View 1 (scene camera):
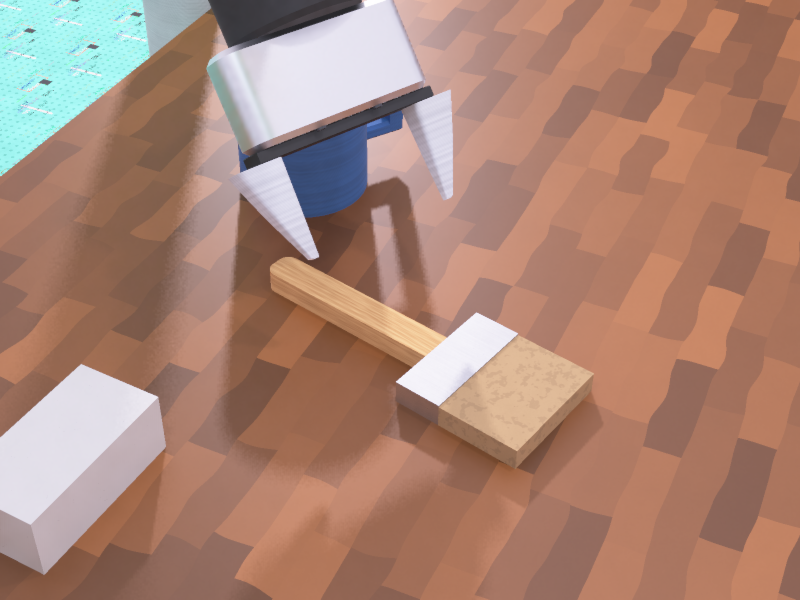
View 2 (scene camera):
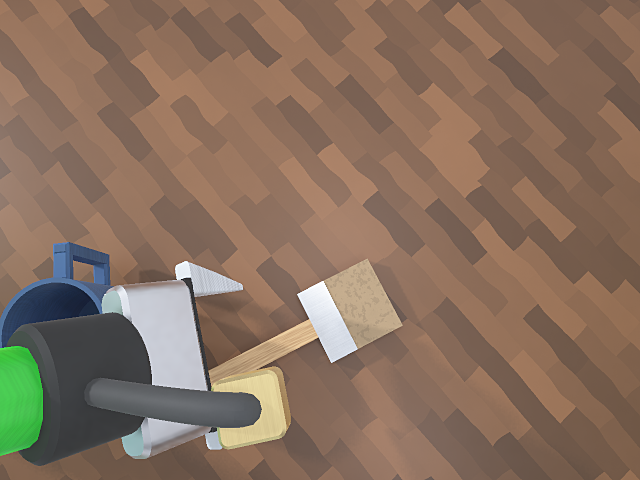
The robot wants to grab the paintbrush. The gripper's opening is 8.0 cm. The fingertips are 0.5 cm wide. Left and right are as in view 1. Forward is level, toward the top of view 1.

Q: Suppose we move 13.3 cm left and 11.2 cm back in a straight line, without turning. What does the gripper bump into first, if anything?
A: Nothing
